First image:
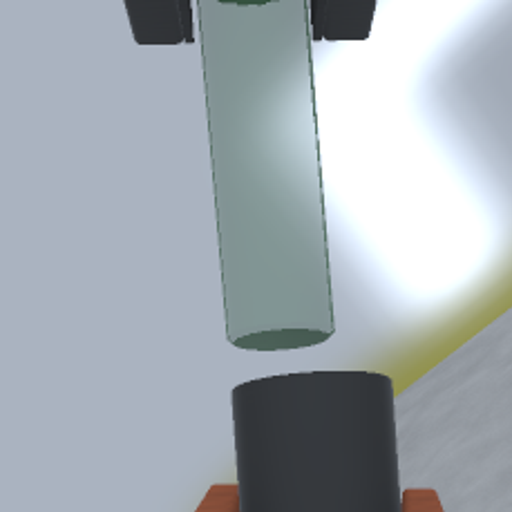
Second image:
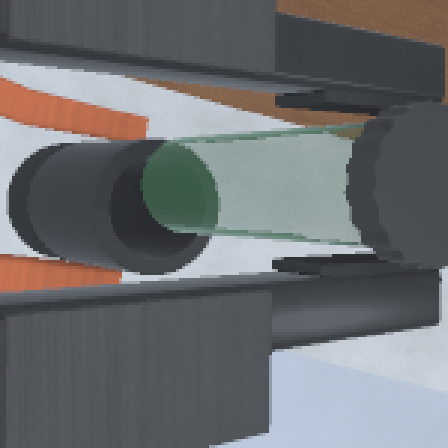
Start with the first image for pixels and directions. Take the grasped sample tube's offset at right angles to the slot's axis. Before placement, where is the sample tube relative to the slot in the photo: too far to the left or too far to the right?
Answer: It's too far to the left.
